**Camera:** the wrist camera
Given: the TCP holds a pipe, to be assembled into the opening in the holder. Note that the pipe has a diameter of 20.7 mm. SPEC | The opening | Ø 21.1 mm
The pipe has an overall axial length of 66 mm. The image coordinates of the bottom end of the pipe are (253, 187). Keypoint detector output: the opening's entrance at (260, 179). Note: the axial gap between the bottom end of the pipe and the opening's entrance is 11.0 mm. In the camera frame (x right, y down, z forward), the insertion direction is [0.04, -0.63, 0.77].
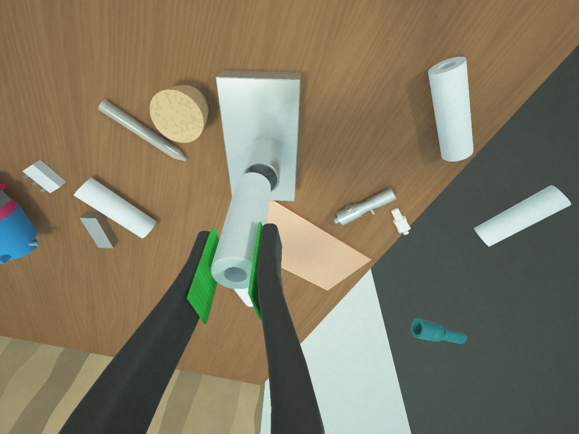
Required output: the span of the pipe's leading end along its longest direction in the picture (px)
35 px
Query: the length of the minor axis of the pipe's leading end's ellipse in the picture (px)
28 px
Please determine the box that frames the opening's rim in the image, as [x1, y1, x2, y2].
[244, 164, 277, 193]
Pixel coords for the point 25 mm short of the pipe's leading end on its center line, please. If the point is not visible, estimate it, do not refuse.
(248, 213)
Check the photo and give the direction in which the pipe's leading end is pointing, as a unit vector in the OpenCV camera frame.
[0.01, -0.63, 0.77]
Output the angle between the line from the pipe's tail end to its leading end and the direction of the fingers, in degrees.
0 deg
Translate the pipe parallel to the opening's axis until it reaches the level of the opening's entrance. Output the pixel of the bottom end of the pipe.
(256, 177)
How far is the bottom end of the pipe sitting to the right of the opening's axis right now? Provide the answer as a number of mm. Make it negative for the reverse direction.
-3.1
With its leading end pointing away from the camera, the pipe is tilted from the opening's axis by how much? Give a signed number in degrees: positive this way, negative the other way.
1
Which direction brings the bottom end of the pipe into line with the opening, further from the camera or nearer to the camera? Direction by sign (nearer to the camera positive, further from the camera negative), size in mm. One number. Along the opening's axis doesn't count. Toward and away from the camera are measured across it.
-0.2
